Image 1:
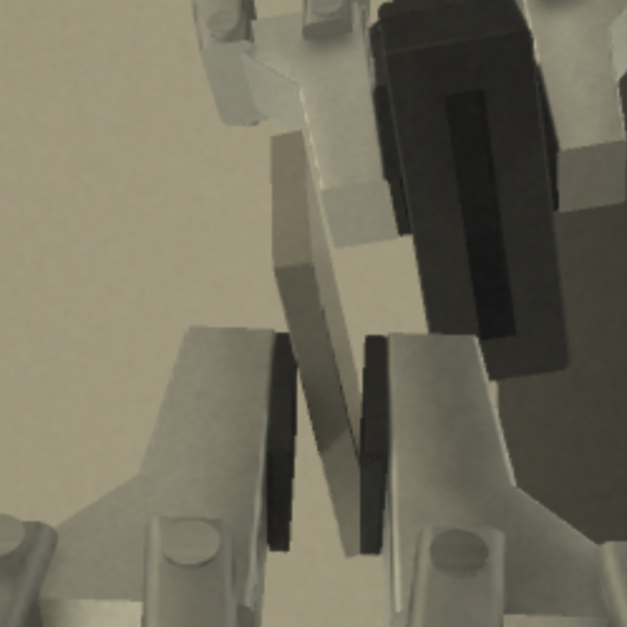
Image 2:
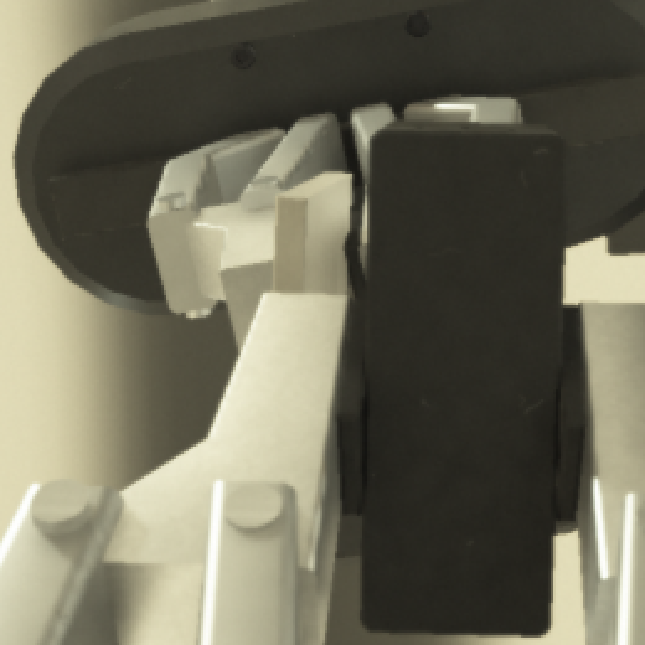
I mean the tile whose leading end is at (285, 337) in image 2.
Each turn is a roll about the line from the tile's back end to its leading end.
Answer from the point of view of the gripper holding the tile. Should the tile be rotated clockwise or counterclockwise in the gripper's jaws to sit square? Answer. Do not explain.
clockwise
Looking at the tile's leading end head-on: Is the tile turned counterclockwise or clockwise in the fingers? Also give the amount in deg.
13° clockwise
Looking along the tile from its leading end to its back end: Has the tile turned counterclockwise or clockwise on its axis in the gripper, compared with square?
clockwise
